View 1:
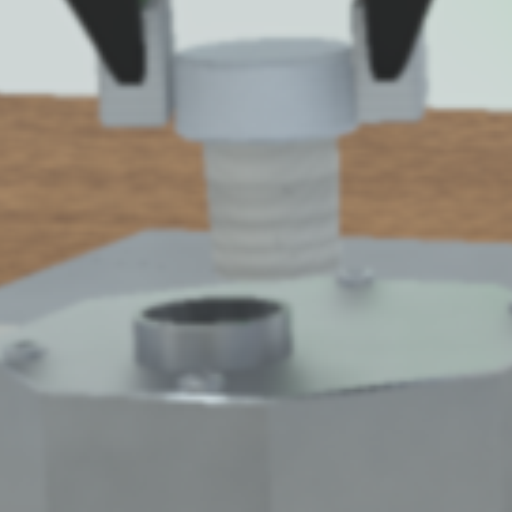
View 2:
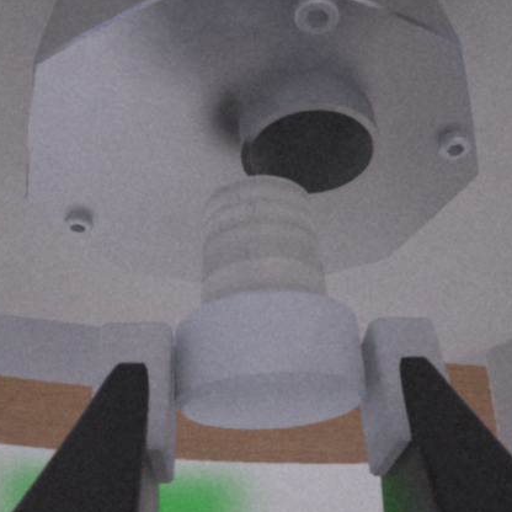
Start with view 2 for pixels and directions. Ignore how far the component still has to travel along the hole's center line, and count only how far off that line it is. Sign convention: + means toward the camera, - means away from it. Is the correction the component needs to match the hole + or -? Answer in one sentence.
The correction is +.
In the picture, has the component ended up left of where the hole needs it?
Yes
